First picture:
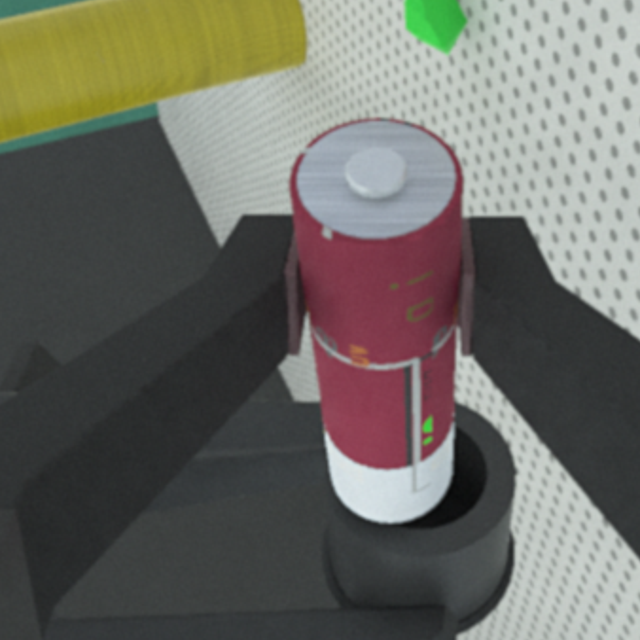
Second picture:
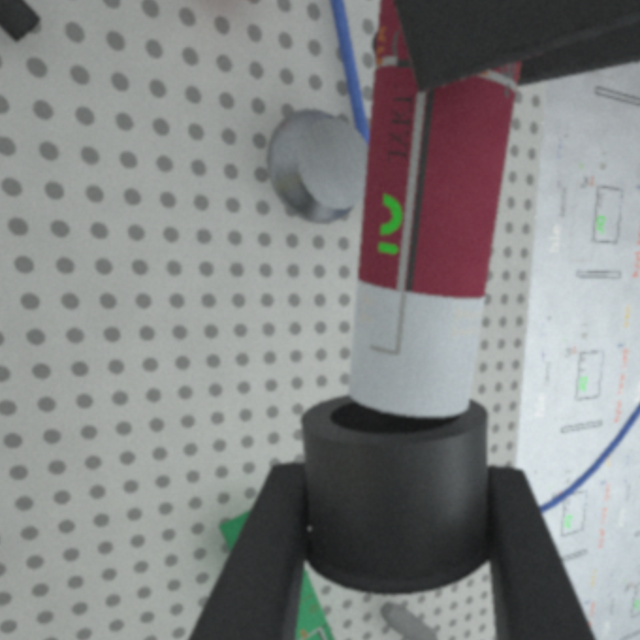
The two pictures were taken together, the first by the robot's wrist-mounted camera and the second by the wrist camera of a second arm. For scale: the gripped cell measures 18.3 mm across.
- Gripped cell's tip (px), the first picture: [391, 466]
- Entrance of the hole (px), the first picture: [420, 470]
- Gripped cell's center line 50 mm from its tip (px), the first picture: [381, 264]
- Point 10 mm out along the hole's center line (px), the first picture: [421, 431]
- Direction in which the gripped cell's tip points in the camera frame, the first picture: [0.00, 0.63, 0.78]
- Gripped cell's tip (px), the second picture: [408, 399]
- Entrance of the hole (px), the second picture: [395, 413]
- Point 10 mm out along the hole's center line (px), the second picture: [392, 351]
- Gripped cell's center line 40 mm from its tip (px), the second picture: [443, 102]
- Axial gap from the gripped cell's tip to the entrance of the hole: 3.4 mm
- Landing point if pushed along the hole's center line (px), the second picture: [409, 421]
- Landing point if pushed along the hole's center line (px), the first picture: [391, 479]
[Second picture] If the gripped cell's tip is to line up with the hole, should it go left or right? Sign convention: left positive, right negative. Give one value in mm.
2.1
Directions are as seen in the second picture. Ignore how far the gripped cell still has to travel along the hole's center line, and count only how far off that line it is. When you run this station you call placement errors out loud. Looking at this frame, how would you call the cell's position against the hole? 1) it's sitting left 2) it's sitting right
2
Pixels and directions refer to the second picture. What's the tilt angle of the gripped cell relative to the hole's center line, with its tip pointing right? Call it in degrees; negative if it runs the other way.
-8.2
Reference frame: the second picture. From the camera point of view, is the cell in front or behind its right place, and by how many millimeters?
In front, 4.3 mm
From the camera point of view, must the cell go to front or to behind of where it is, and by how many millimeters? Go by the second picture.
To behind, 4.3 mm
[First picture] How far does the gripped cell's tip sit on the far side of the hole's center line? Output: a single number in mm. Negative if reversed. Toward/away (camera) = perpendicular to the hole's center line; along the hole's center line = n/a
-1.6
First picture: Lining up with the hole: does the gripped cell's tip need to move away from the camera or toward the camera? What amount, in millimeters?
Away, 1.6 mm
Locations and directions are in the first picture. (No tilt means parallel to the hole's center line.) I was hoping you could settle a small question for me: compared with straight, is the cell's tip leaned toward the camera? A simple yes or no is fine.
No
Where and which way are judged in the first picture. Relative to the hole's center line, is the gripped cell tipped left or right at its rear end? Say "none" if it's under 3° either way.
none
